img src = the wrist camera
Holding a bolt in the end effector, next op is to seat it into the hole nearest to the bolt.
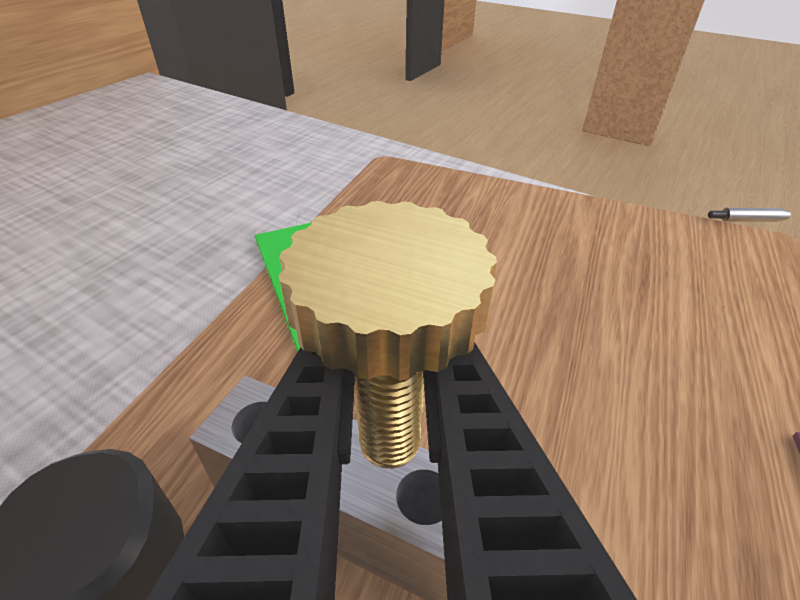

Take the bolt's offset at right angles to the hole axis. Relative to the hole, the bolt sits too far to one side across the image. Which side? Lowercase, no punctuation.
left

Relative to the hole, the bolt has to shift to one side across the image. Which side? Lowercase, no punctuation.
right
